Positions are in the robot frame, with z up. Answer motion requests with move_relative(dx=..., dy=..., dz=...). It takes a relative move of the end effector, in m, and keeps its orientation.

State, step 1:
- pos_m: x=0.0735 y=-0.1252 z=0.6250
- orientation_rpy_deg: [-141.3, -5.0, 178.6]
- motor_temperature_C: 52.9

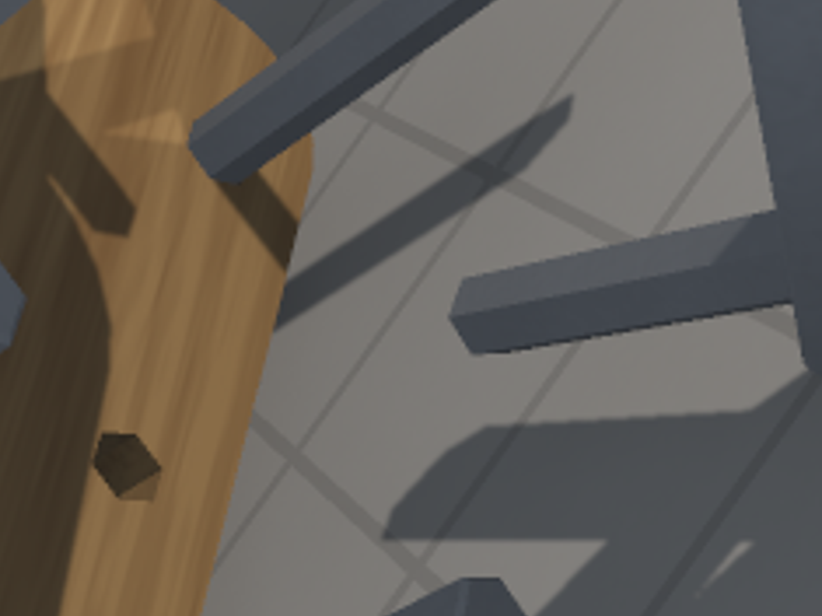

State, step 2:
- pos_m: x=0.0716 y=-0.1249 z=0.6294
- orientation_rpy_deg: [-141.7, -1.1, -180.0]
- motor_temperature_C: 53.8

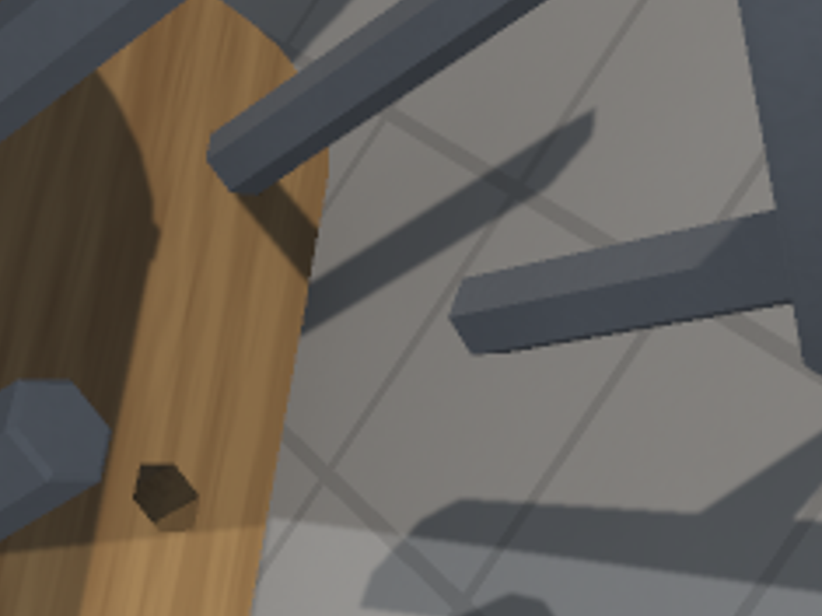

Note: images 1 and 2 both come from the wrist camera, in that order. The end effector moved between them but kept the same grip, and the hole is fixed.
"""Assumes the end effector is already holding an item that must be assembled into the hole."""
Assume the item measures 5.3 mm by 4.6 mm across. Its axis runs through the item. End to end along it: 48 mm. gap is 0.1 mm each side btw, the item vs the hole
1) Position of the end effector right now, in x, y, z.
x=0.0716 y=-0.1249 z=0.6294
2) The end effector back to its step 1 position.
move_relative(dx=0.0019, dy=-0.0003, dz=-0.0044)
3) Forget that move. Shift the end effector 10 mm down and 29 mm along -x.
move_relative(dx=-0.0290, dy=0.0000, dz=-0.0100)
